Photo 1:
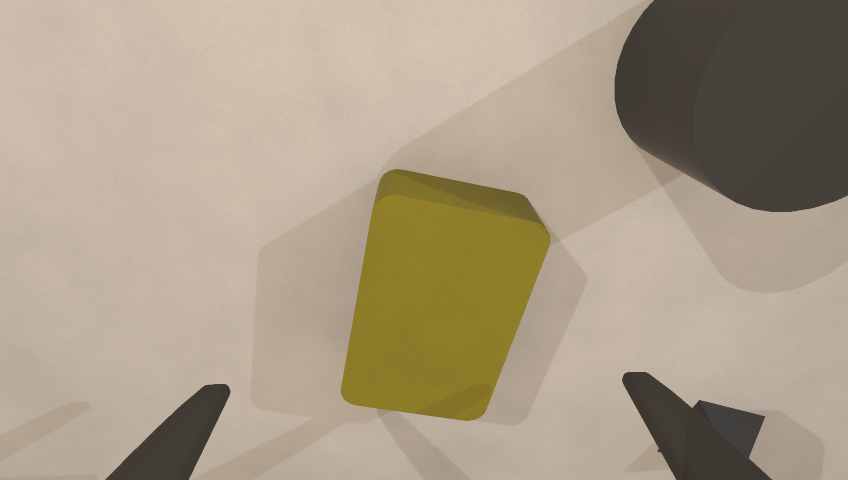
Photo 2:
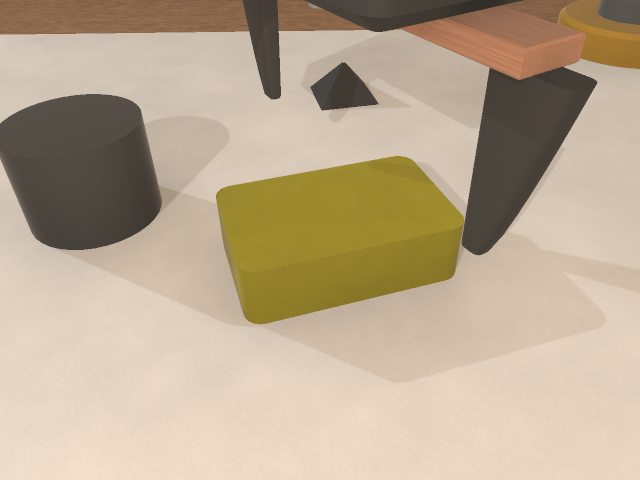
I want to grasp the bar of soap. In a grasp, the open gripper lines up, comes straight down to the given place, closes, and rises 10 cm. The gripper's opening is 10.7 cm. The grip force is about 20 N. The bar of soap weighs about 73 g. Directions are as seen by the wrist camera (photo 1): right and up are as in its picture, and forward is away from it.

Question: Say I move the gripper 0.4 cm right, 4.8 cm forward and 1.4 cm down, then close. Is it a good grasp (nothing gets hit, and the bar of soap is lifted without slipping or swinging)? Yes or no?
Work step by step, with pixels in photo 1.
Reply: Open fingertips: [296, 383] and [575, 375]
Their height above the table: 0.7 cm
Way in: clear.
The fingers overlap it by 1.6 cm from their tips.
They meet a corner or a slope.
That's too steep for friction to hold.
Answer: No
